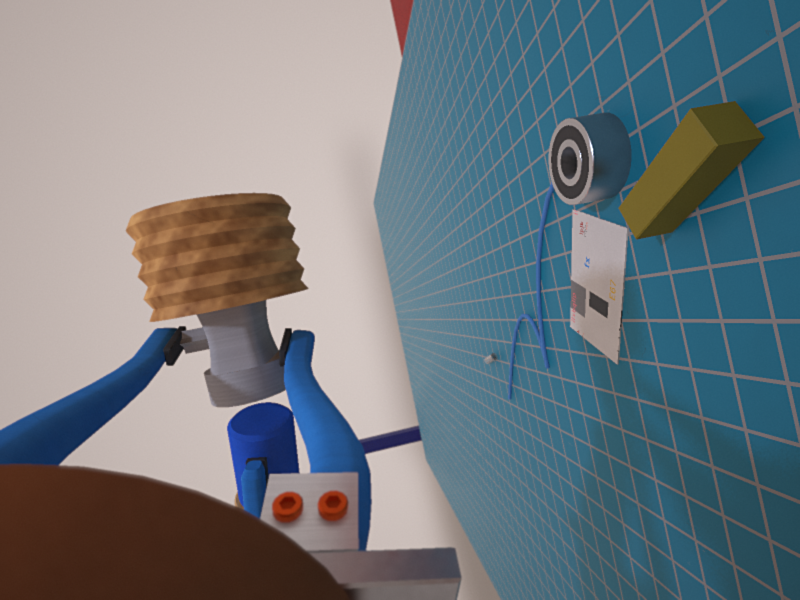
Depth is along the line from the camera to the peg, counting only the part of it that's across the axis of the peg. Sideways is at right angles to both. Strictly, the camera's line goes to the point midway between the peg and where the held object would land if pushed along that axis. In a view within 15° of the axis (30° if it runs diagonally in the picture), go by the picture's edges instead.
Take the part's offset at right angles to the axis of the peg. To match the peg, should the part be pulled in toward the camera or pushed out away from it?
Pulled in

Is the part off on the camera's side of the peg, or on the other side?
the other side

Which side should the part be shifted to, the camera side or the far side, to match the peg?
The camera side, 1.9 mm.

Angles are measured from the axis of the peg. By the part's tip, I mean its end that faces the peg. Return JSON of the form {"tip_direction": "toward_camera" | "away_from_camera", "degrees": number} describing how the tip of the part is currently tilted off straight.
{"tip_direction": "toward_camera", "degrees": 17}

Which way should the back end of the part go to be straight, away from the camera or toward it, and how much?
Toward the camera, 17 degrees.

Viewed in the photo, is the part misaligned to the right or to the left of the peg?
Left

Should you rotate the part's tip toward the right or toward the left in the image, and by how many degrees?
Toward the left, 5°
